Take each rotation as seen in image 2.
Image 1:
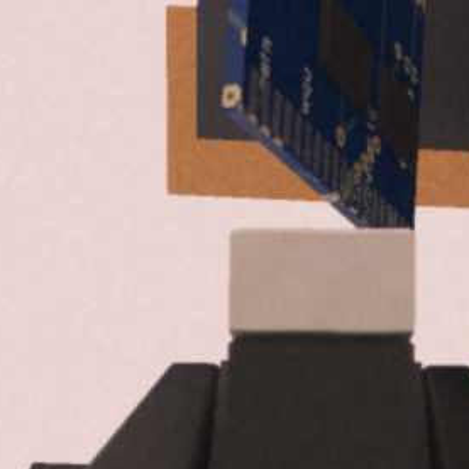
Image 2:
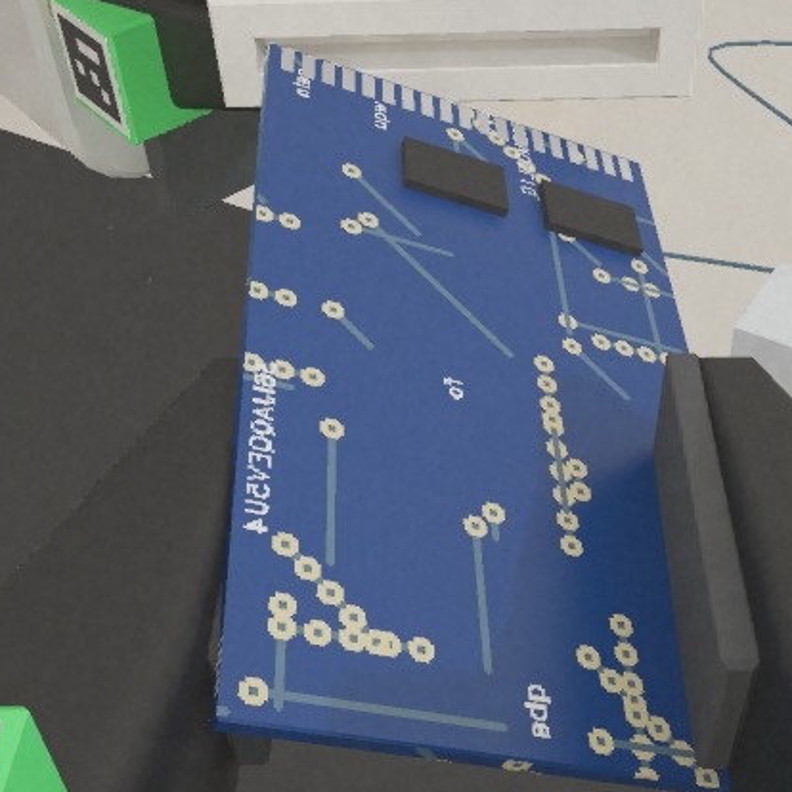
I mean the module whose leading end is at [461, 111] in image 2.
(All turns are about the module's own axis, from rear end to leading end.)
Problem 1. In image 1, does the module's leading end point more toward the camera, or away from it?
toward

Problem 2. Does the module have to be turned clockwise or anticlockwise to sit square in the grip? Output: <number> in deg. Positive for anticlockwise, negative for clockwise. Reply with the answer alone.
24

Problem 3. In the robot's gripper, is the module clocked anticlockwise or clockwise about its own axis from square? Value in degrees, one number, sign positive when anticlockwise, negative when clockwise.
-24

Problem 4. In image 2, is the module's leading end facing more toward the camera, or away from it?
away
